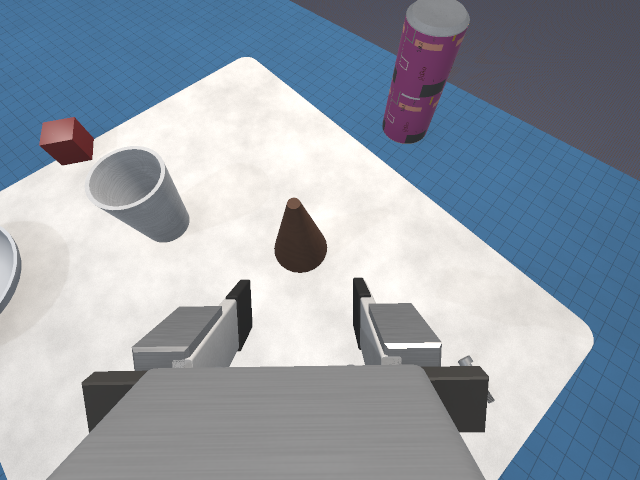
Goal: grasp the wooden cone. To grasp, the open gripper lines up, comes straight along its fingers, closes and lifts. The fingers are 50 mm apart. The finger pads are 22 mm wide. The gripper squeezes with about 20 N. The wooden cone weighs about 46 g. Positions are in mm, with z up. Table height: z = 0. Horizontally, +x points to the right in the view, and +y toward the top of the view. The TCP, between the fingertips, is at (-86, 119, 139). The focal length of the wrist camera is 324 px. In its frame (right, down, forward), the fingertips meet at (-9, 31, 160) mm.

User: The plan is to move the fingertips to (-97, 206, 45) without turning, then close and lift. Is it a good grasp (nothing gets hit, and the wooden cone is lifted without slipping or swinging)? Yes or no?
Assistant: Yes

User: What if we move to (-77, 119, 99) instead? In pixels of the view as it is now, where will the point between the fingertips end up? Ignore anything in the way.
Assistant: (319, 319)

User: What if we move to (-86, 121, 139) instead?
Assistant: (302, 299)
